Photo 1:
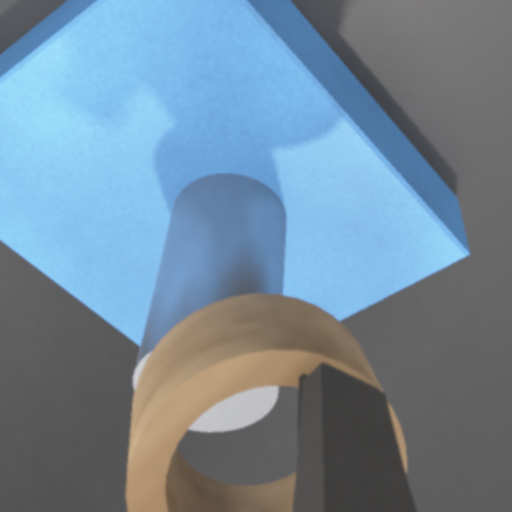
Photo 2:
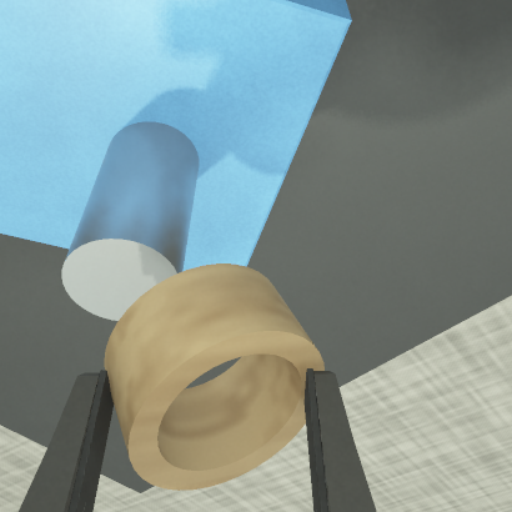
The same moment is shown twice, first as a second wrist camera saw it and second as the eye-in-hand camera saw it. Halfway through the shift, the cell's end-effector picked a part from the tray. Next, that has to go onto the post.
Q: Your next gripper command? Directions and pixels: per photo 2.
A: Tilt the part's back end 23.5° left and 10.5° to the far side, pivoting on its leading end. Move the part 15 mm left and 3 mm to the far side. Then push it straight on.
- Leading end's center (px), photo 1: (255, 406)
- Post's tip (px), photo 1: (205, 387)
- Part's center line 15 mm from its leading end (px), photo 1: (269, 476)
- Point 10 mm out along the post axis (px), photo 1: (197, 447)
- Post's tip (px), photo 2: (121, 282)
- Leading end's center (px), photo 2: (196, 338)
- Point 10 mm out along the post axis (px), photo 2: (109, 326)
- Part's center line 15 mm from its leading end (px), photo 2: (230, 409)
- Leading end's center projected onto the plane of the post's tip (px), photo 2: (203, 283)
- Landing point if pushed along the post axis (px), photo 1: (261, 332)
